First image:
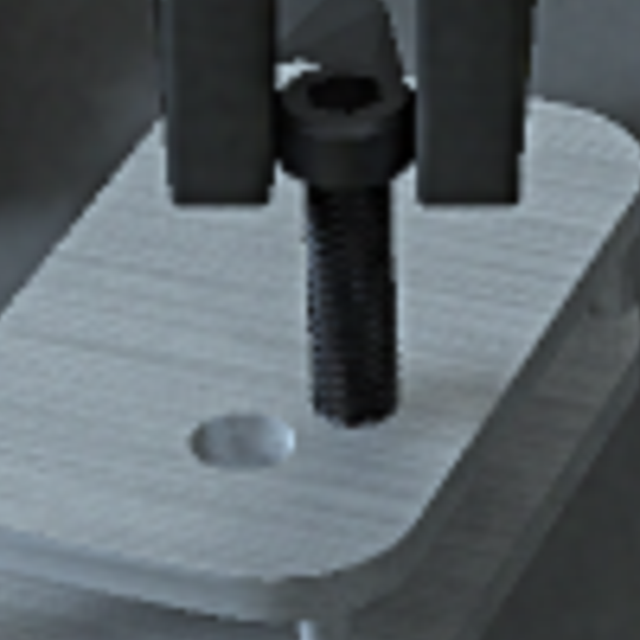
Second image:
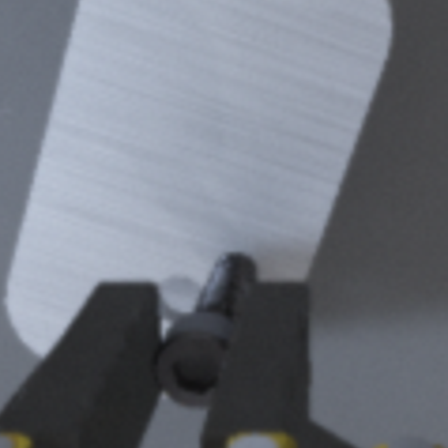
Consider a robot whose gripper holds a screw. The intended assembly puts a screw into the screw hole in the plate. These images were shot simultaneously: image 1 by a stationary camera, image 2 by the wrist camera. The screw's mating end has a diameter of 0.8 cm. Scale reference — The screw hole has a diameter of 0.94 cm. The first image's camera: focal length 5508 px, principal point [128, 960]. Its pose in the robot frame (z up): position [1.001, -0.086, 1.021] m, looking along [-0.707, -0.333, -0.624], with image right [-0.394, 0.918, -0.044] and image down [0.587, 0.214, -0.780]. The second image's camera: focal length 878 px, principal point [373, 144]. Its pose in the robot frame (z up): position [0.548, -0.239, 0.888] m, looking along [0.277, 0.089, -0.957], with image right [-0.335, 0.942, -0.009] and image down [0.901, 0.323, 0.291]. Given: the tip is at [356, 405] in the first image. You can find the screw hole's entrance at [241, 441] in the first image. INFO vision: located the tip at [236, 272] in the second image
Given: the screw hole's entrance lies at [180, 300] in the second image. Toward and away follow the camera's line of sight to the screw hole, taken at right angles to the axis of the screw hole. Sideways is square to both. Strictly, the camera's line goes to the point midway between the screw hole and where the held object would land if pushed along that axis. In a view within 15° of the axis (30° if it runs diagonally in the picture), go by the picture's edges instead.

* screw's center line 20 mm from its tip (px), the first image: [348, 211]
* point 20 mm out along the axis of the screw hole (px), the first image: [234, 247]
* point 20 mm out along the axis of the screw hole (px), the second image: [151, 362]
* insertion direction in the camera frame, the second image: [0.01, -0.29, 0.96]
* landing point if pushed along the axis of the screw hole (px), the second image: [236, 271]
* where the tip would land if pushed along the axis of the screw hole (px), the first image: [356, 407]
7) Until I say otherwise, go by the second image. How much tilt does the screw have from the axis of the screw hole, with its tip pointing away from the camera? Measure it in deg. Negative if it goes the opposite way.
0
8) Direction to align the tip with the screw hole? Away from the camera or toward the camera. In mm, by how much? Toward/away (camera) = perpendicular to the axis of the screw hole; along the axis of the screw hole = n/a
9.1 mm away
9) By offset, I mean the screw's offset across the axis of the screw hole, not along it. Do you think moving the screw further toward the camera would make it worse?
Yes
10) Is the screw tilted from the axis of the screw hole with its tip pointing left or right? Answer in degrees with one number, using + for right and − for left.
1
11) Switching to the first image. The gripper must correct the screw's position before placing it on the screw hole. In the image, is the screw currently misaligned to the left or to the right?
To the right
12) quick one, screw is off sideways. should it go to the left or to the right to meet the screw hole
to the left
